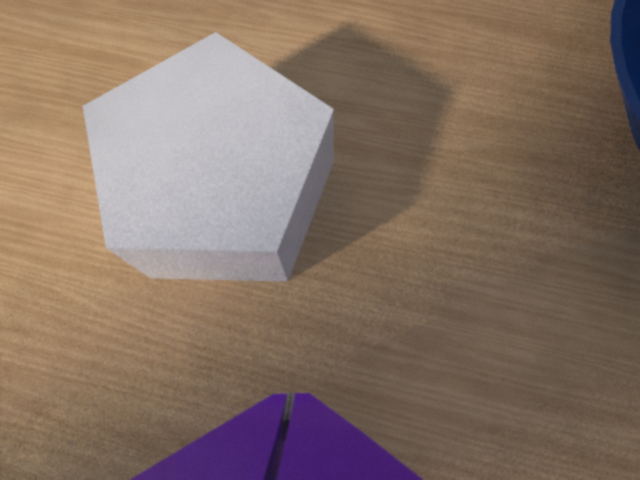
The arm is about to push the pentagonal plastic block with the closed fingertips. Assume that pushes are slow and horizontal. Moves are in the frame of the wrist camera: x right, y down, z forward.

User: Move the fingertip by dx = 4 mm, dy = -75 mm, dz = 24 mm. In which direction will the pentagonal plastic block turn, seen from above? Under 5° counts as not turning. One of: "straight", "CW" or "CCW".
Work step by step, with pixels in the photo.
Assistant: The push goes from (291, 402) to (308, 165).
In the photo, it goes mostly up.
The center of mass is at (216, 170).
The push's line passes right of the center of mass.
Pushing up, right of the center of mass, turns it counterclockwise.
Answer: CCW
